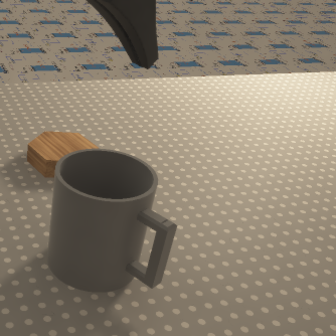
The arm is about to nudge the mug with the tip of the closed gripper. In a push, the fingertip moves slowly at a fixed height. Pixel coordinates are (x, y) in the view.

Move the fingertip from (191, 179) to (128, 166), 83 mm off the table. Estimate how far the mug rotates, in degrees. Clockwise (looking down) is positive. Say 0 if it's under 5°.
-30

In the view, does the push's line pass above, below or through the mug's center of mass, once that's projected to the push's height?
Above it

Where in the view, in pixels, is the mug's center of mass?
(102, 229)

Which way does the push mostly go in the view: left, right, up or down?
left
